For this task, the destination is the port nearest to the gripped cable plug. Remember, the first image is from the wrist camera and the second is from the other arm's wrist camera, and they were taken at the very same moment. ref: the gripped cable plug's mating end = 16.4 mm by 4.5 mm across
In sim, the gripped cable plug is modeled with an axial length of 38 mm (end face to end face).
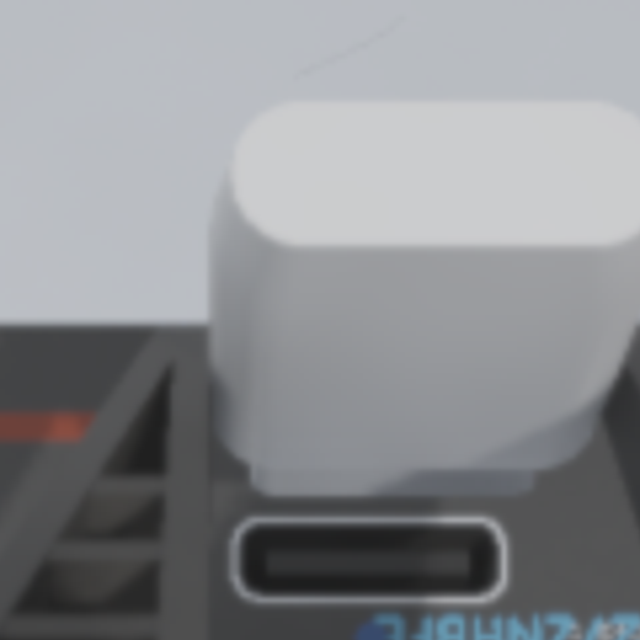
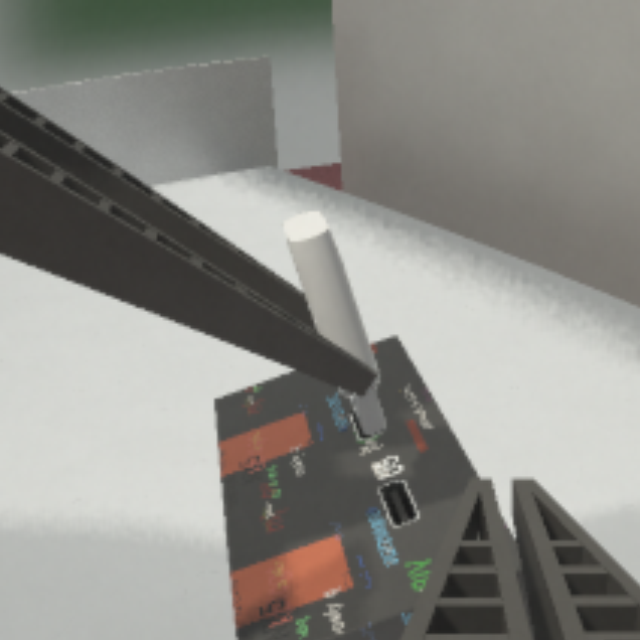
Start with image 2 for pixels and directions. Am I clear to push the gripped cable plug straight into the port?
Yes. It's lined up and straight, so push it straight in.
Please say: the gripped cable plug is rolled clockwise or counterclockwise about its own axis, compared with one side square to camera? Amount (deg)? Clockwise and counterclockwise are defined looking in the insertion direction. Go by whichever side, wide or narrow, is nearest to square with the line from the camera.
counterclockwise, 2°
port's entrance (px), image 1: (369, 559)
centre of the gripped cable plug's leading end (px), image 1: (392, 459)
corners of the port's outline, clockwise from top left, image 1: (238, 522), (499, 522), (502, 596), (238, 596)
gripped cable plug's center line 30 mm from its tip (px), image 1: (433, 249)
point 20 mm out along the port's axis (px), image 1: (389, 457)
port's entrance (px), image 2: (398, 502)
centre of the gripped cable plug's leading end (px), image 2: (369, 416)
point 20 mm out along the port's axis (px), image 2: (368, 413)
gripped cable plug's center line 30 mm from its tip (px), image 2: (319, 268)
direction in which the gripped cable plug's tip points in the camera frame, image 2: [0.27, 0.82, 0.51]
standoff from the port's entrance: 19.5 mm
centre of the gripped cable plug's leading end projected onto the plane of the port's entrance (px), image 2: (398, 502)
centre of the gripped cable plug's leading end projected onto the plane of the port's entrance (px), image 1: (373, 558)
